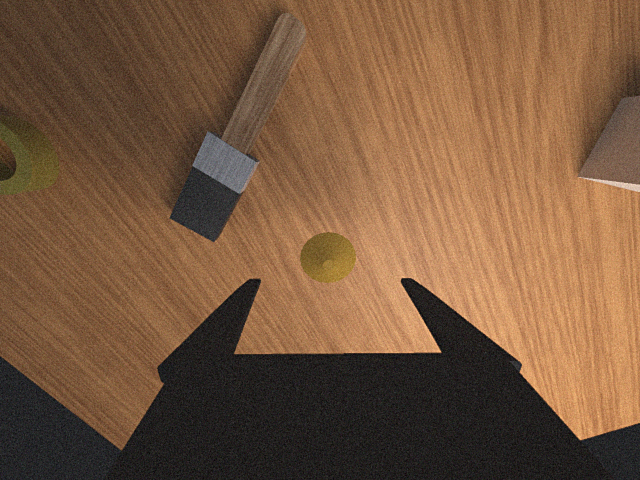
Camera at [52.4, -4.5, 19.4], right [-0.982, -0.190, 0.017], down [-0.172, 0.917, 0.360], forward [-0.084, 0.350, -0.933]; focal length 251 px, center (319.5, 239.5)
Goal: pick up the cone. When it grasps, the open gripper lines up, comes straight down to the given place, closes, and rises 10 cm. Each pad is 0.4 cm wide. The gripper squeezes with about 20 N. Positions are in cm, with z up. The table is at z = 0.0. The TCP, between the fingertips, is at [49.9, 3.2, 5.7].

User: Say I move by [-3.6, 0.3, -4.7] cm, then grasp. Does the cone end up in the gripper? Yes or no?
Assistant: No

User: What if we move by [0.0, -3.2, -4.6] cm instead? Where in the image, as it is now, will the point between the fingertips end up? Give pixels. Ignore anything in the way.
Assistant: [336, 212]

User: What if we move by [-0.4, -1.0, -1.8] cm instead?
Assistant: [338, 255]
